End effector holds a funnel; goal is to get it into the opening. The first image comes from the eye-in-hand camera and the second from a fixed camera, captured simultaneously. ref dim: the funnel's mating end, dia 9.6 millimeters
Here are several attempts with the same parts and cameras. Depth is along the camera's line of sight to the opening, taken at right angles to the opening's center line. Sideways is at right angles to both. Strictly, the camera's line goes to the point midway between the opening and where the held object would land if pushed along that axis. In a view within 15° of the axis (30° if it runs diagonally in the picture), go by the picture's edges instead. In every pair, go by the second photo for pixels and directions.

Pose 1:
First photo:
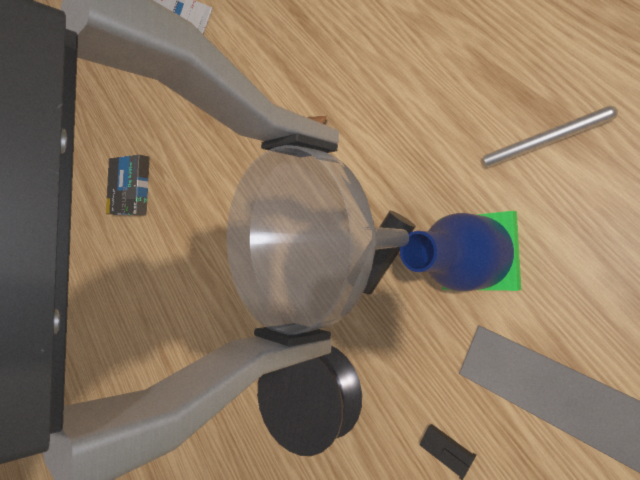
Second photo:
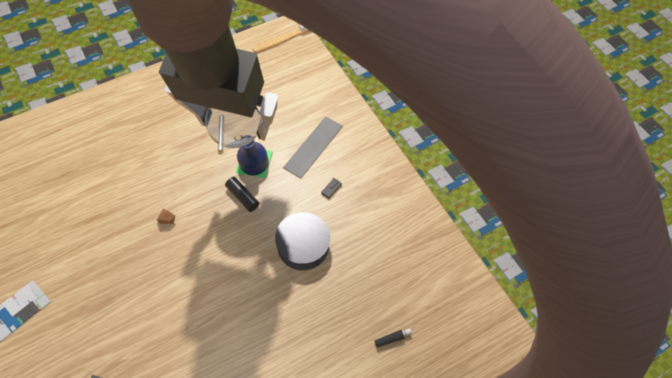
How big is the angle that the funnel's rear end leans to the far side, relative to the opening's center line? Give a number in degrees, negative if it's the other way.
-2

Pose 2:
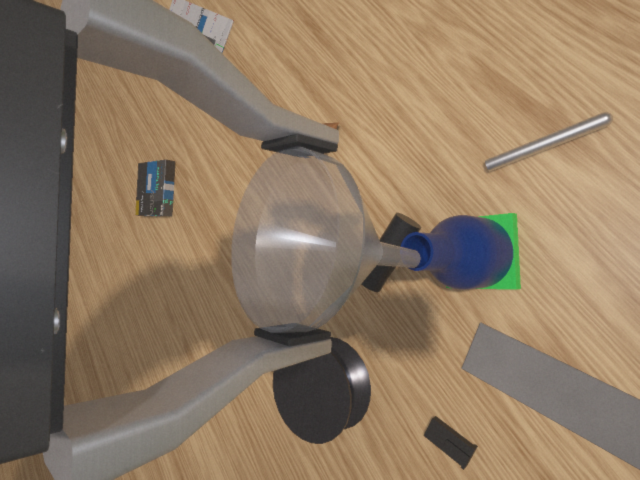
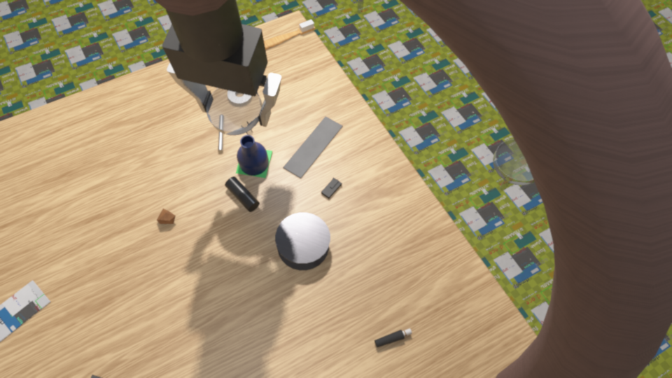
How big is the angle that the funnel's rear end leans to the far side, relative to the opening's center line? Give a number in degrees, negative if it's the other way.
-1

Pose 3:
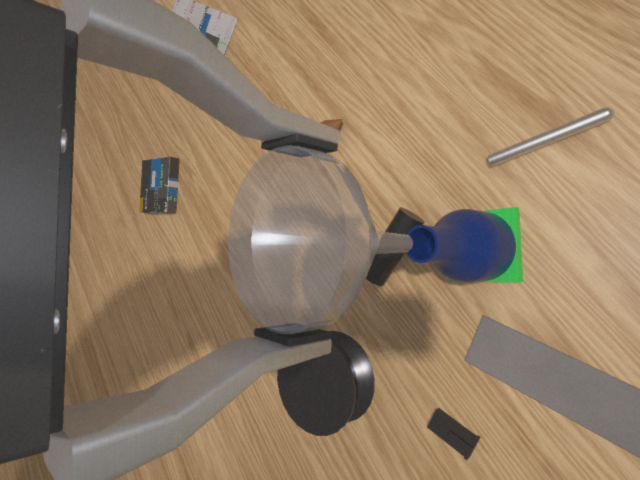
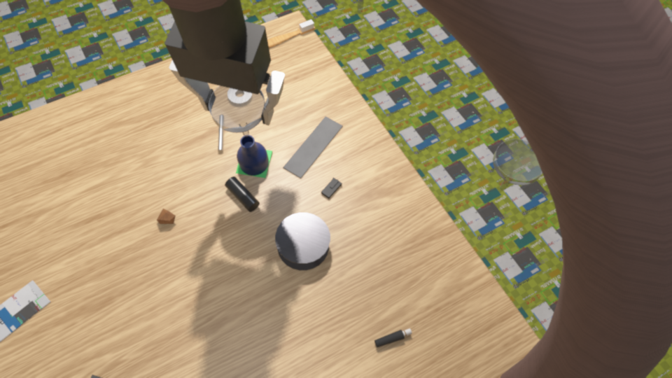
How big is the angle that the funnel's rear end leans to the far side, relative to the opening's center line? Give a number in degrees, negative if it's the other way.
0

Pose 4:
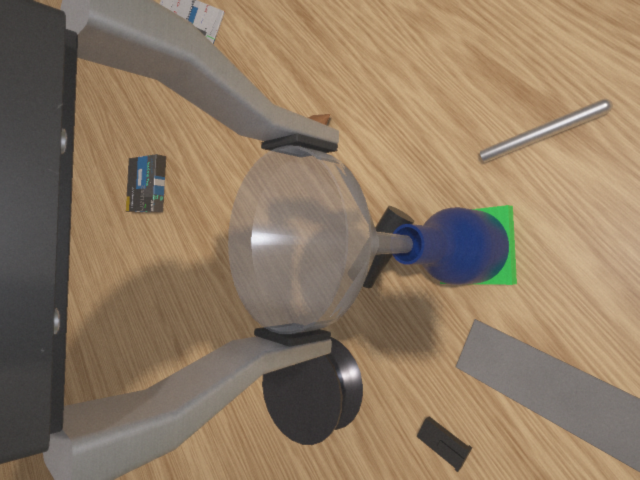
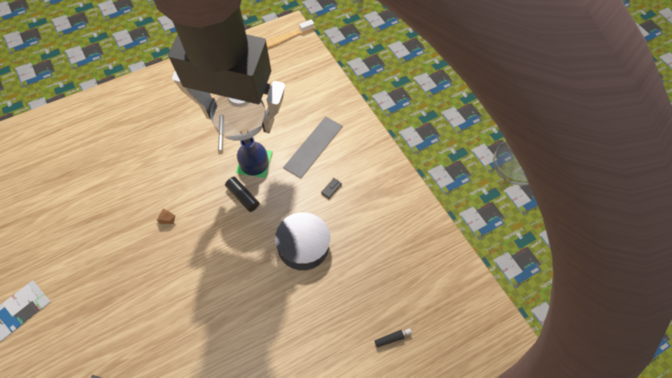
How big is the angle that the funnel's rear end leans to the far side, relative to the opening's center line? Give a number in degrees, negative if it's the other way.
0

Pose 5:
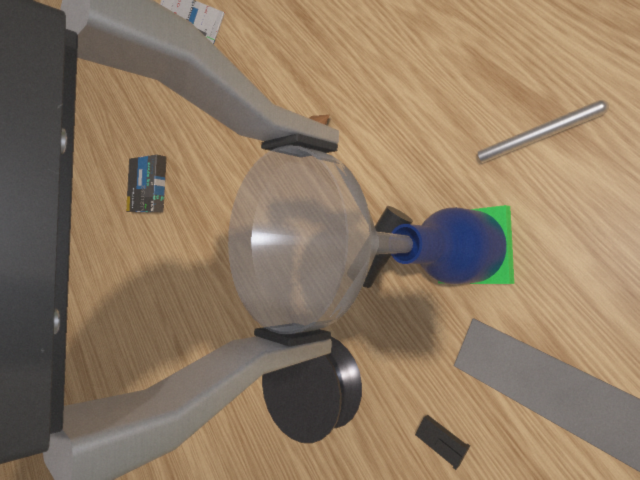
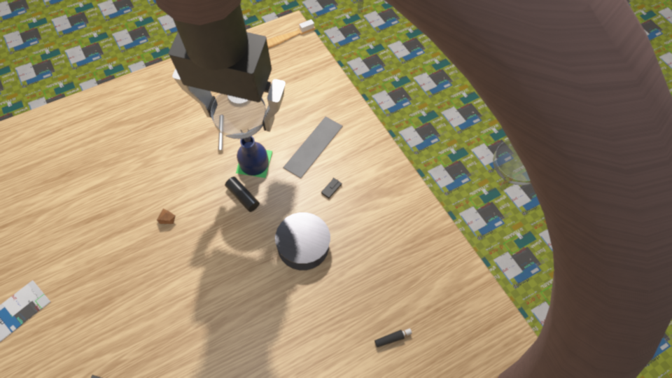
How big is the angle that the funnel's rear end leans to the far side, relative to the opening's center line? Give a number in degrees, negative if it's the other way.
0

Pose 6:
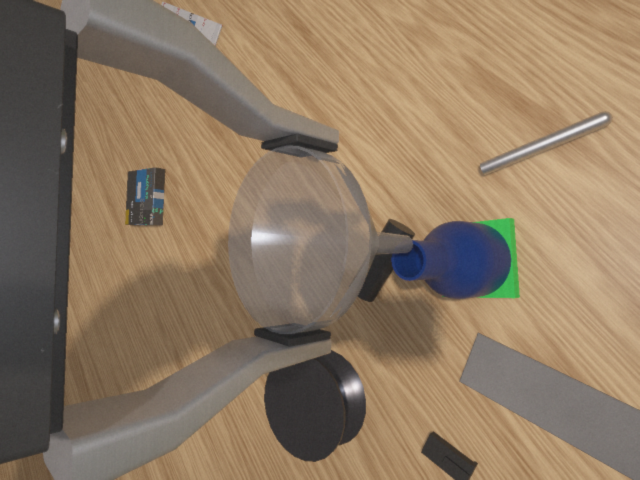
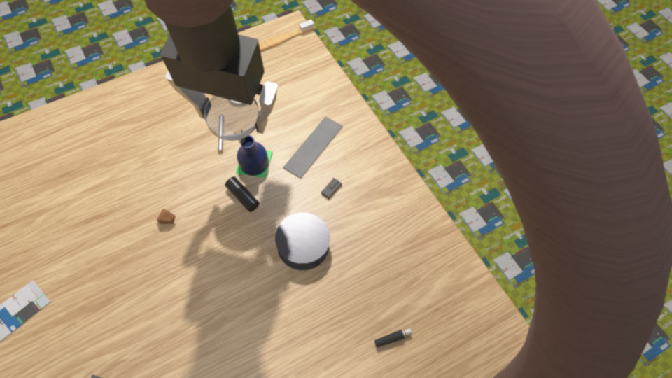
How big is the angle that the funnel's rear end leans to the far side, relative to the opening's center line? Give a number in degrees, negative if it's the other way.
0
